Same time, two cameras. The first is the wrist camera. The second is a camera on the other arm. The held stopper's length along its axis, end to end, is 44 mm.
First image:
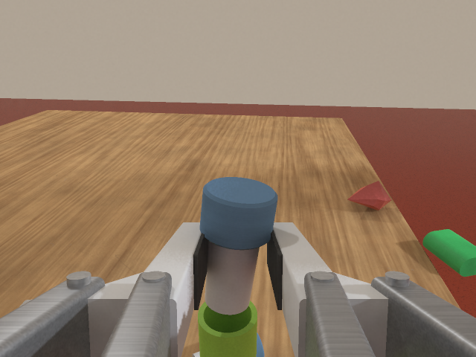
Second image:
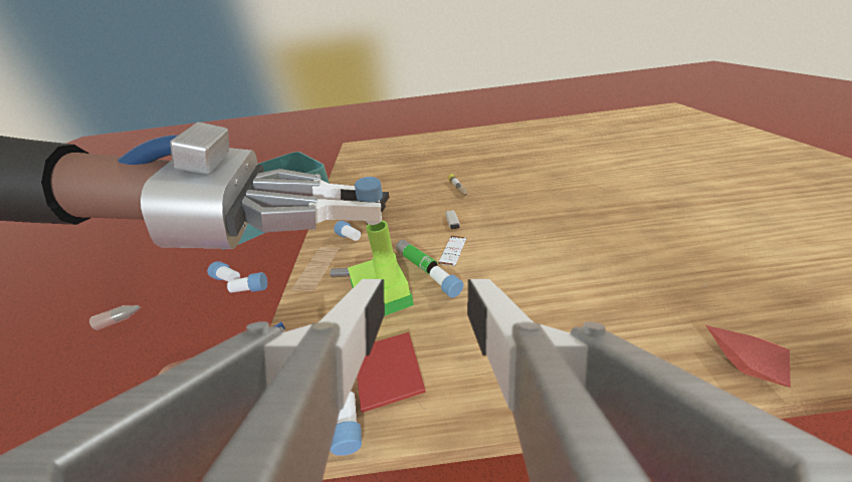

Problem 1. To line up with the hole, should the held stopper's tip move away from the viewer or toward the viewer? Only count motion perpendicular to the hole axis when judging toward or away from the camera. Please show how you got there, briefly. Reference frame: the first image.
The first image: tip at [227, 299], hole at [227, 313]
The second image: tip at [373, 219], hole at [376, 226]
Let g be the gap along the axis, d the offset away from the first image's camera, and s the offset to the right in the first image
s ≈ -0.1 mm
In the first image it looks 5.1 mm out along the axis: 0.73 g + 0.69 d = 5.1
In the second image it looks -1.4 mm across the axis (right is positive): 1.0 d = -1.4
Solving: g = 8.3 mm, d = -1.4 mm
Final answer: away

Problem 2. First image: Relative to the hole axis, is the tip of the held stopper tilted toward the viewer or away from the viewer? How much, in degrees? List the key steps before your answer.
If it were straight, the held stopper would be seen about 49° from end-on
It's seen about 51° from end-on
Its tail end leans 51 - 49 = 2° away from the viewer, so its tip points toward the viewer
Final answer: 2 deg toward

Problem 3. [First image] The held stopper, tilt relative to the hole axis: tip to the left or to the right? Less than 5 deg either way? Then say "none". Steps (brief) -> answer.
Tip at [227, 299]
30 mm back along its center line: [236, 226]
If it were straight, that would be at [226, 227]
The difference has a component of 10.2 px to the right
At about 2.98 px/mm, that's 10.2 / 2.98 = 3.4 mm
Its tail end leans asin(3.4 / 30) = 7° that way, so its tip points to the left
Final answer: left
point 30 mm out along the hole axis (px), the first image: [226, 246]
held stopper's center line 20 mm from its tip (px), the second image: [371, 203]
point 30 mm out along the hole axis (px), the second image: [371, 200]
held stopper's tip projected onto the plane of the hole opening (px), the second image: [375, 226]
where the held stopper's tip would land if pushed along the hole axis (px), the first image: [227, 316]
